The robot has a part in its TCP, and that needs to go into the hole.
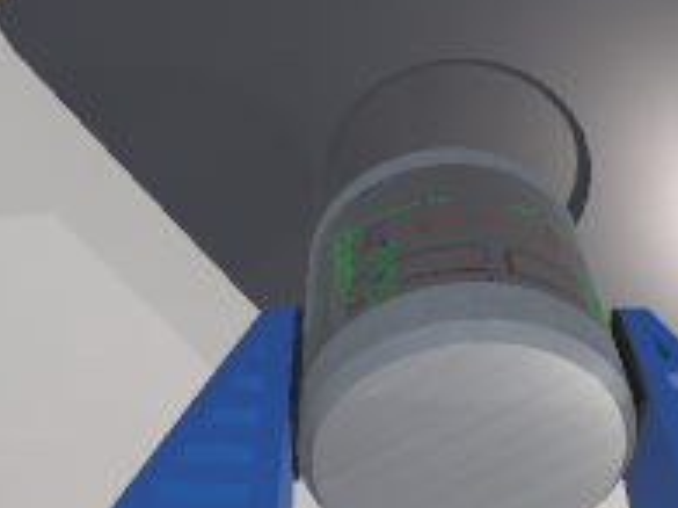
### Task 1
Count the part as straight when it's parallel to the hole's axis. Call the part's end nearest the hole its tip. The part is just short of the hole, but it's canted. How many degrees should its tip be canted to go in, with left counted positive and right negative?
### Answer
-2°
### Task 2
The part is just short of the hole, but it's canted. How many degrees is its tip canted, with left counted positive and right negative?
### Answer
+2°
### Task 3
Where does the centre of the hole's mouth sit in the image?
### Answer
x=458, y=183
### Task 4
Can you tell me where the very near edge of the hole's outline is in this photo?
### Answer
x=445, y=69
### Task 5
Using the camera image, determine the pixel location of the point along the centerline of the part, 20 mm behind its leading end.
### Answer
x=454, y=335
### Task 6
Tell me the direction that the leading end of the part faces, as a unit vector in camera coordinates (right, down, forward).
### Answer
[0.00, -0.61, 0.79]
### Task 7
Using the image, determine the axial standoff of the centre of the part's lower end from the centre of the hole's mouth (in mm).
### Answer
27
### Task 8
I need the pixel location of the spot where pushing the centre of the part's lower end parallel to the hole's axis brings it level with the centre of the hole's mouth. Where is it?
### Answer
x=437, y=184
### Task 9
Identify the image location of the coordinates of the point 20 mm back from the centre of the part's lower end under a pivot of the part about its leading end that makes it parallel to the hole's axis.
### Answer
x=450, y=334
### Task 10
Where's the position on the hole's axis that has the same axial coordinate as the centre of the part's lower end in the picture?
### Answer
x=467, y=261
